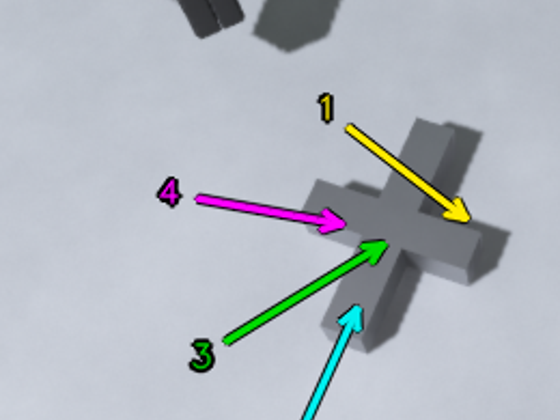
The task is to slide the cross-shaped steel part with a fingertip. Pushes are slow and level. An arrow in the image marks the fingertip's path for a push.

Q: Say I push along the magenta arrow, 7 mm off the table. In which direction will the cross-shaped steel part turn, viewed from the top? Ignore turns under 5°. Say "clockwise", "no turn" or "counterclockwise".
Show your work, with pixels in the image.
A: The push goes from (198, 198) to (340, 224).
In the image, it goes mostly right.
The center of mass is at (392, 232).
The push's line passes through the center of mass.
Pushing right, through the center of mass, slides it with almost no turn.
Answer: no turn
